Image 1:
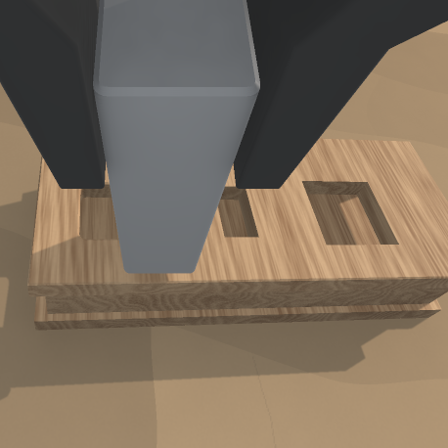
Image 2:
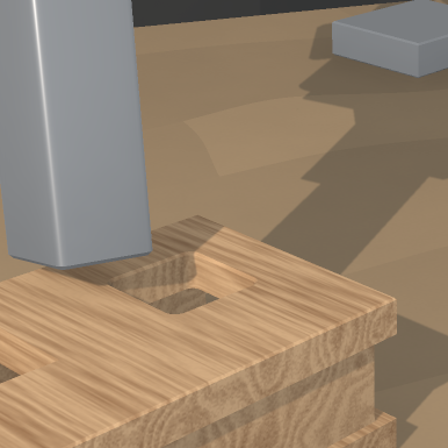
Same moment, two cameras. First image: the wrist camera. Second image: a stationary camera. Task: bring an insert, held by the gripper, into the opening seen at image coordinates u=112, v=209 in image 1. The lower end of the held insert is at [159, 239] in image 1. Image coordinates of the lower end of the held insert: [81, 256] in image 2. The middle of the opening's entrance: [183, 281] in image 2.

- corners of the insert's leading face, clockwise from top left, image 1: [127, 209], [189, 209], [192, 271], [126, 271]
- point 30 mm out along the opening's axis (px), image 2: [169, 111]
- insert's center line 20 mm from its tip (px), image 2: [69, 135]
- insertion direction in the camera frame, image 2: [-0.06, 0.88, 0.47]
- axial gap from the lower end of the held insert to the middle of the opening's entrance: 4.5 mm
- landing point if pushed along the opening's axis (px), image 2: [83, 280]
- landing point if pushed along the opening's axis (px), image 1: [156, 248]
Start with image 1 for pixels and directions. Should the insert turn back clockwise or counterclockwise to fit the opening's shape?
counterclockwise
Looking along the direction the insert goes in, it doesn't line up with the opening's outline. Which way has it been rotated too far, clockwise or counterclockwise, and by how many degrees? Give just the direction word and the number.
clockwise 4
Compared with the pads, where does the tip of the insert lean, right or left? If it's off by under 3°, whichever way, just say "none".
none
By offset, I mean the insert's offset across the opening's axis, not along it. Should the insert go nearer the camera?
No
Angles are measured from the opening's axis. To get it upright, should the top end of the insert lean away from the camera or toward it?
away
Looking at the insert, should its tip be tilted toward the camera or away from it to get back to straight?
toward
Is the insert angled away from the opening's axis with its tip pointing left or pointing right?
right
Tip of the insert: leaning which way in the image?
Right
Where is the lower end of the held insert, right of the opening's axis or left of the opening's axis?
right
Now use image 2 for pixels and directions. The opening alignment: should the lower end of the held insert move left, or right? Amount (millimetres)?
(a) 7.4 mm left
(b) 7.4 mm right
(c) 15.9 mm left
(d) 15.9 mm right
d
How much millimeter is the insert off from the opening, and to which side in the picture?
15.9 mm to the left
